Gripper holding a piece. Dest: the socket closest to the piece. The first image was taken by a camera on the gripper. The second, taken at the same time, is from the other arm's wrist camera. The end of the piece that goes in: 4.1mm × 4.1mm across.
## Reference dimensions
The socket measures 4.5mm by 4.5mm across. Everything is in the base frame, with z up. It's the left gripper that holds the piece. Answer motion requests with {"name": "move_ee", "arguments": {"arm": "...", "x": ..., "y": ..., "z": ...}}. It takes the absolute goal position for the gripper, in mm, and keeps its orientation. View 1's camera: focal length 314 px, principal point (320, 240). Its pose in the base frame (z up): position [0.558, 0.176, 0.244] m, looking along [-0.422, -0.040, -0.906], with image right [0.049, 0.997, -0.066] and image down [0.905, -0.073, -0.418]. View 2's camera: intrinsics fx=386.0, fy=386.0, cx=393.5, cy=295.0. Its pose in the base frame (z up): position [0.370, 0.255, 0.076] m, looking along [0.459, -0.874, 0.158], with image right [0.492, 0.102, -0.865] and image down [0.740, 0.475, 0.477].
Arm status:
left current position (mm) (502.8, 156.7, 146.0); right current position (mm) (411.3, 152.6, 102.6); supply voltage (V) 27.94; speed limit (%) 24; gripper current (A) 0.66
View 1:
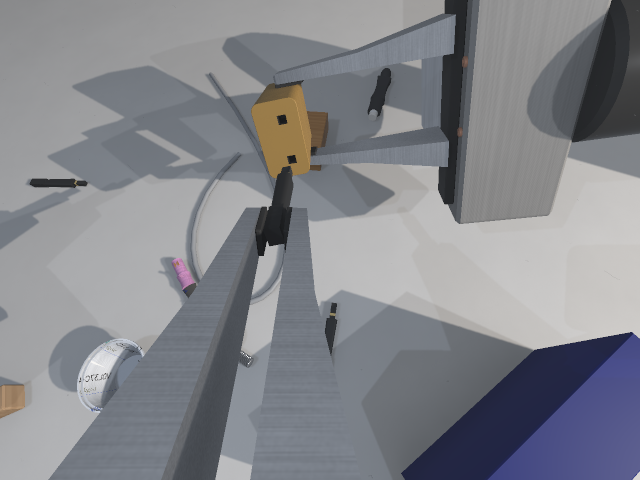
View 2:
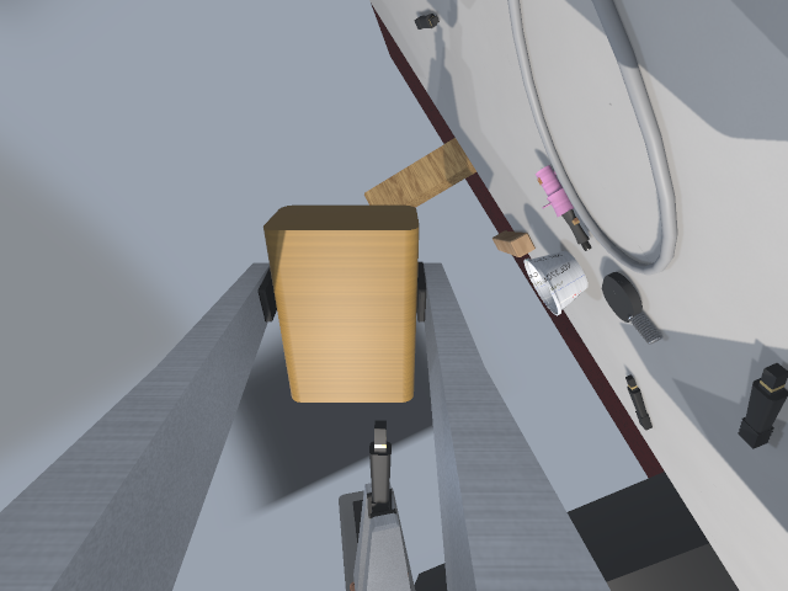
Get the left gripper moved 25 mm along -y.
{"name": "move_ee", "arguments": {"arm": "left", "x": 502.8, "y": 131.7, "z": 146.0}}
